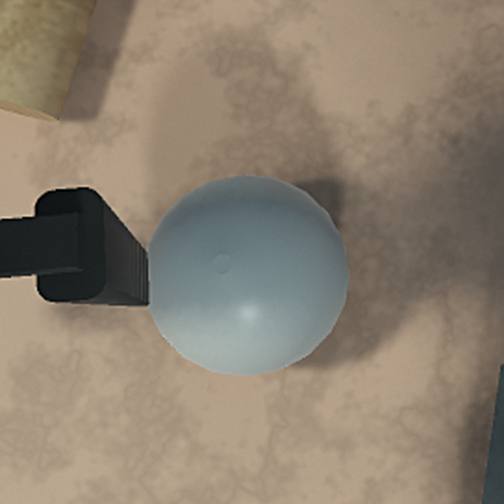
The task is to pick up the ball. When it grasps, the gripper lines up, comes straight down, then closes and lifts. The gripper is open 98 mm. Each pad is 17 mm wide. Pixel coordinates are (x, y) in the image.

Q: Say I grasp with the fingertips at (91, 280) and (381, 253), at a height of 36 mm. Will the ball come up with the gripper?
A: Yes
